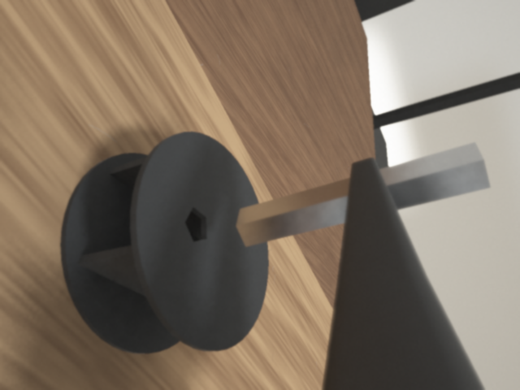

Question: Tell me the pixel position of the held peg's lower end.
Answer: (245, 228)

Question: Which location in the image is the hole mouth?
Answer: (197, 225)

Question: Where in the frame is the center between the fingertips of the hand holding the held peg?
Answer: (371, 178)

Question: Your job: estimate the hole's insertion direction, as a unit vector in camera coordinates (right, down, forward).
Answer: [-0.87, 0.20, 0.45]

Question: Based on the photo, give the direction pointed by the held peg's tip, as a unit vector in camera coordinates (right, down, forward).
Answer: [-0.89, 0.26, 0.38]

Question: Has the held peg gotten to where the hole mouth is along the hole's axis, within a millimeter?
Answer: No

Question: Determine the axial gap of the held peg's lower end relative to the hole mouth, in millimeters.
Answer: 20.6 mm

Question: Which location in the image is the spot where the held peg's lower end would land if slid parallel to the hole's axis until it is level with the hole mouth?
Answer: (196, 237)

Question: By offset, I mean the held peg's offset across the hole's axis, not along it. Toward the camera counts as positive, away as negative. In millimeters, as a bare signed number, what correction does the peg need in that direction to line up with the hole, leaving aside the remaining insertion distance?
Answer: -1.7

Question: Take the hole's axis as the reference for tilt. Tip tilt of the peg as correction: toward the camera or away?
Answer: As correction, the tip should be tilted 4° away from the camera.

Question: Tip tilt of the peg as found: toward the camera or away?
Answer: As found, the tip is tilted 4° toward the camera.

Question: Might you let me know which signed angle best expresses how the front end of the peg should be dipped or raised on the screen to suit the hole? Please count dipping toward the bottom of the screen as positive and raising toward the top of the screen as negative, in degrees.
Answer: -3°

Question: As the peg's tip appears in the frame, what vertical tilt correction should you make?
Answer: Tip tilted up
